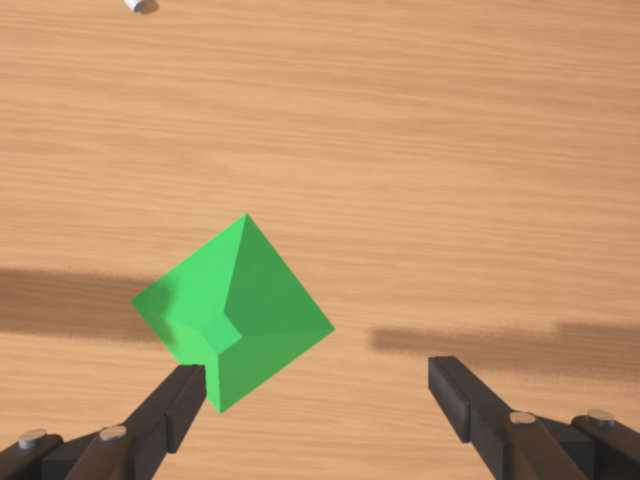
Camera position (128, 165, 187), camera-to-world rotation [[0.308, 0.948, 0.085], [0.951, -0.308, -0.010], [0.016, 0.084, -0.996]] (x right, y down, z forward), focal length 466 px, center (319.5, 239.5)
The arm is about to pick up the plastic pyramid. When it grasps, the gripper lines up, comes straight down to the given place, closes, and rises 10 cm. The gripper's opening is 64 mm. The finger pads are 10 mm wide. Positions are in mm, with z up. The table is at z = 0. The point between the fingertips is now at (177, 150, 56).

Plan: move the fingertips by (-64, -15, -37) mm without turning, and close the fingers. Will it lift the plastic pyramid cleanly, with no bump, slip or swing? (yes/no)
no

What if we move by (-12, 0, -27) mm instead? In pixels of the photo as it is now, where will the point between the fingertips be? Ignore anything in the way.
(305, 313)

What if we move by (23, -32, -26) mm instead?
(248, 436)

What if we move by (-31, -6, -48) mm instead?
(276, 259)

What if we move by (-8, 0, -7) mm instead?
(309, 343)

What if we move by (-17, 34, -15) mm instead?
(403, 277)

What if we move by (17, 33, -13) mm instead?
(432, 377)
